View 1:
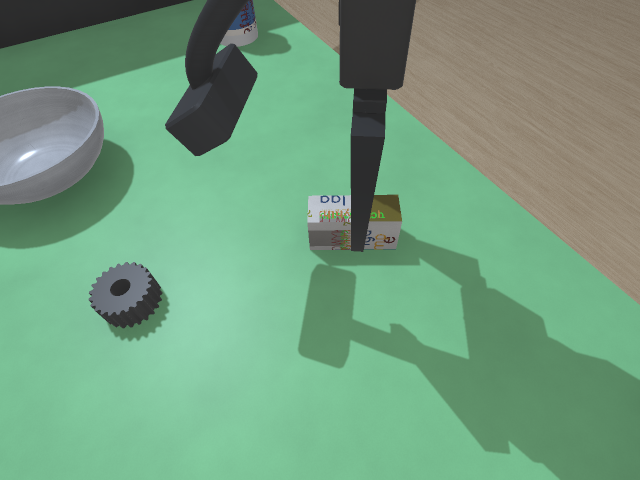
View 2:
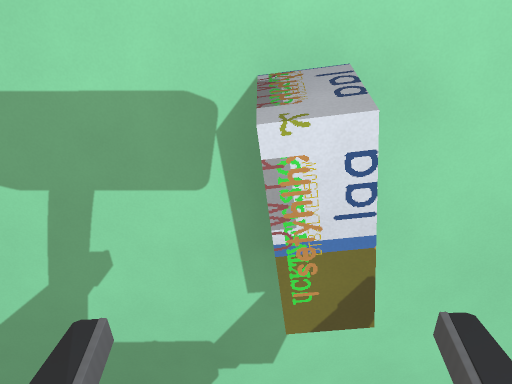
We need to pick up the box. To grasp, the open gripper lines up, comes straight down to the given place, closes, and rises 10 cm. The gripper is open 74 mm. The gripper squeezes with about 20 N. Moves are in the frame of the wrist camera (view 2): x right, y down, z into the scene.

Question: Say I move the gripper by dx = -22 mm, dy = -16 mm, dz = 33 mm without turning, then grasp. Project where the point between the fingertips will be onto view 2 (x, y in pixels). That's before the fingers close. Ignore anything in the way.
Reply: (194, 238)

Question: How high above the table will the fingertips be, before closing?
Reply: 25 mm

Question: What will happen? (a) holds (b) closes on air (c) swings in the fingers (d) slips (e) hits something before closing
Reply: e

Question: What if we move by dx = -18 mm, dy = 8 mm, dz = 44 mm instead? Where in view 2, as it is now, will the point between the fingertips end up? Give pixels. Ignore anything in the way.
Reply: (213, 306)

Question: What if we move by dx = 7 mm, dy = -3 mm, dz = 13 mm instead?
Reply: (296, 299)

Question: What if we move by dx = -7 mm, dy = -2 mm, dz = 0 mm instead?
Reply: (241, 314)

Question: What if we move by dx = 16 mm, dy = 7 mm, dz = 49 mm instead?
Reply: (312, 299)
